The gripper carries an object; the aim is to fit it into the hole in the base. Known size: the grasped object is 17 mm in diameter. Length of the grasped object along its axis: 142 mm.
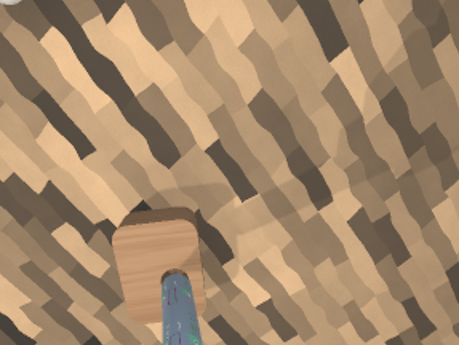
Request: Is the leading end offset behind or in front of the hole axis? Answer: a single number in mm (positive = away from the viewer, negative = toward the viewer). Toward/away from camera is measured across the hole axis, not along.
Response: -6.8

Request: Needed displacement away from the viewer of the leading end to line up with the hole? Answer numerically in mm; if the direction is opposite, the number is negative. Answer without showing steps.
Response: 6.8

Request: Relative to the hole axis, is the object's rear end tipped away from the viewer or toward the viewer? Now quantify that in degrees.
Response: Toward, 1°

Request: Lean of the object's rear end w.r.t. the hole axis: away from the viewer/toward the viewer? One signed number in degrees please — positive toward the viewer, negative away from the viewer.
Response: 1

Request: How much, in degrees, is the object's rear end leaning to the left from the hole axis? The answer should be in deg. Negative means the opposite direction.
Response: -4

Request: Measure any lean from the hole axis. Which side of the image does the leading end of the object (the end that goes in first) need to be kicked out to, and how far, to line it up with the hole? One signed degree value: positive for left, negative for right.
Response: -4°
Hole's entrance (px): x=175, y=282
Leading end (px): x=175, y=273
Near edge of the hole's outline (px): x=176, y=268
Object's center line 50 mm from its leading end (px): x=178, y=305
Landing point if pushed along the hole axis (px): x=175, y=272
